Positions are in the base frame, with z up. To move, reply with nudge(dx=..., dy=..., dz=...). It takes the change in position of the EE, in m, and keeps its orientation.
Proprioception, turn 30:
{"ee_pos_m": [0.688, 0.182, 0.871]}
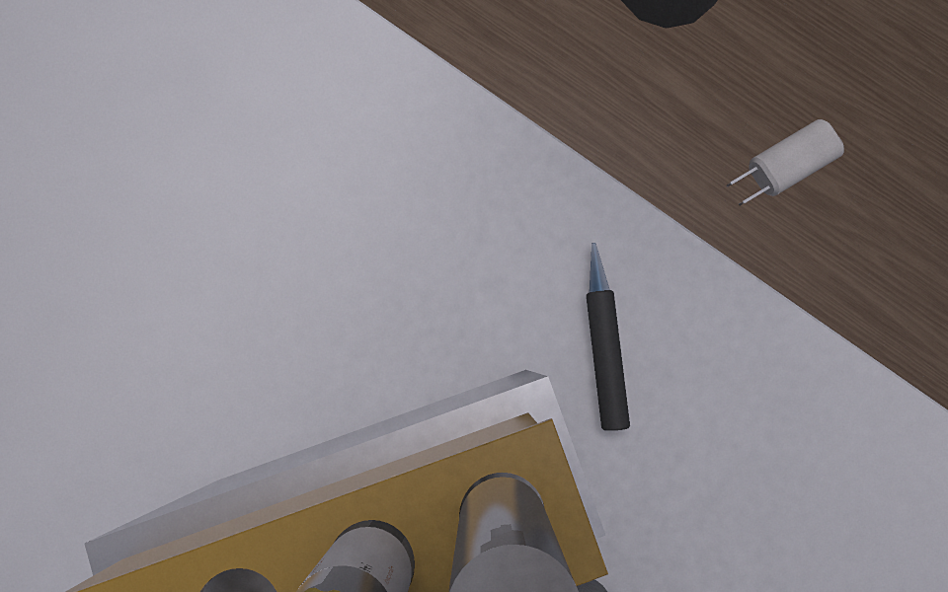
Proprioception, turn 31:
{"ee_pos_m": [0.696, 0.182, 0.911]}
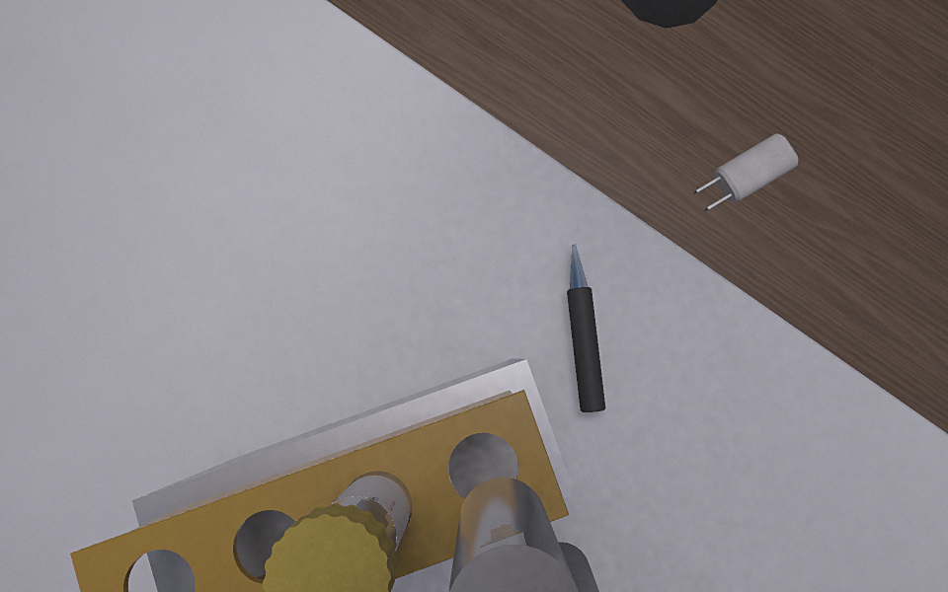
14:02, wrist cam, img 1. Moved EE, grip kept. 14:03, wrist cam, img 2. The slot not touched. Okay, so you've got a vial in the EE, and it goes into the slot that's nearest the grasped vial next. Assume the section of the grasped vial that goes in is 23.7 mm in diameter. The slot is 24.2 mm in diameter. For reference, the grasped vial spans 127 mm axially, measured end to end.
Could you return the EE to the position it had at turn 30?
nudge(dx=-0.008, dy=0.000, dz=-0.040)
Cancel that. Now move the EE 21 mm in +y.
nudge(dx=0.000, dy=0.021, dz=0.000)
